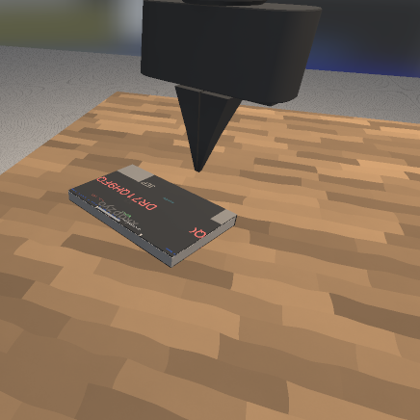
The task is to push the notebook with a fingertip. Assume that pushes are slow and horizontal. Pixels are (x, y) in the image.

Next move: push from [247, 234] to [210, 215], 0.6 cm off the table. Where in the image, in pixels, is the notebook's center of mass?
[148, 206]

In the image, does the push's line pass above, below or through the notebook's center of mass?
Above it

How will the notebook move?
It slides, and turns counterclockwise by about 5° (seen from above).
